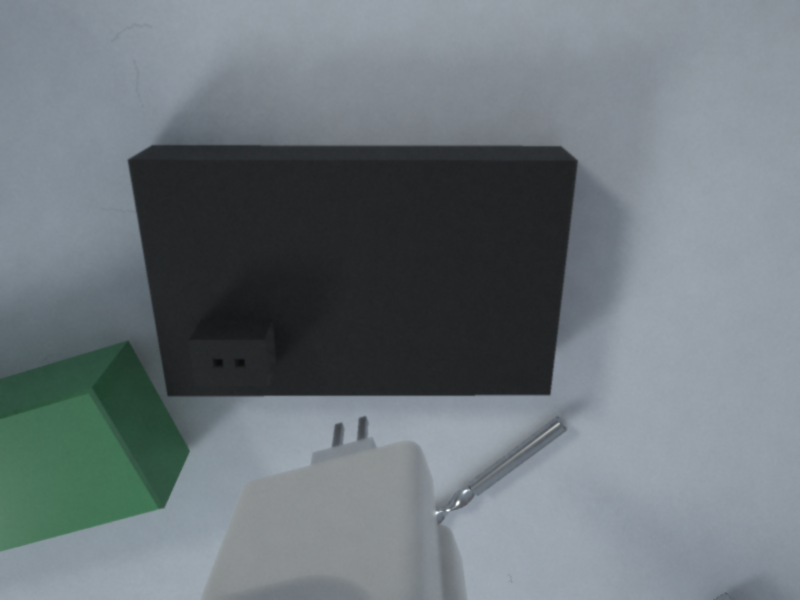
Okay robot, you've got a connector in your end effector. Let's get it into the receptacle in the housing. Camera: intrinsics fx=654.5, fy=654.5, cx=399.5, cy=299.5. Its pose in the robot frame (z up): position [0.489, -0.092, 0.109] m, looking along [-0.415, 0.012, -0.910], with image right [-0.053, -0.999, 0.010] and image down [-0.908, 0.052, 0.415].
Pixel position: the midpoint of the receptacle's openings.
(229, 363)
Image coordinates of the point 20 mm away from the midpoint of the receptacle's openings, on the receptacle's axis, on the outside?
(194, 439)
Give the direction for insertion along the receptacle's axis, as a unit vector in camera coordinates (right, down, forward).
[-0.01, -0.41, 0.91]
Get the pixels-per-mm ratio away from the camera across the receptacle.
5.4
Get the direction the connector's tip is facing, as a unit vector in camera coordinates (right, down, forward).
[-0.01, -0.41, 0.91]
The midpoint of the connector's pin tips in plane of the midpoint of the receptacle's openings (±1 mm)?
No
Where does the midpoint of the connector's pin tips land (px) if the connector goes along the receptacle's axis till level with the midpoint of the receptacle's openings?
(357, 366)
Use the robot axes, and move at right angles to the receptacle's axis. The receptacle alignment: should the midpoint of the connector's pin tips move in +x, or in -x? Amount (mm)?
+x, 1.8 mm
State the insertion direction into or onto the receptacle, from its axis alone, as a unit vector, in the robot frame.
[0.00, 0.00, -1.00]
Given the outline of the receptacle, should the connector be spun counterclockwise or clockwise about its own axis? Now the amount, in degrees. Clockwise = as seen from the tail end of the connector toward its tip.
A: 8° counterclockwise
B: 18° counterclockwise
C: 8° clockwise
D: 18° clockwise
D
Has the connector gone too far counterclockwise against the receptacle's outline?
Yes
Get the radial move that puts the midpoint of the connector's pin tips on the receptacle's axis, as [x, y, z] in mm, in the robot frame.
[1.8, 20.3, 0.0]
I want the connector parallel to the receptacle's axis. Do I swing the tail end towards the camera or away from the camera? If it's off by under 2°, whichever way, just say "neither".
neither
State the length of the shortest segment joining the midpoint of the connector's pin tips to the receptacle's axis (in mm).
20.4 mm
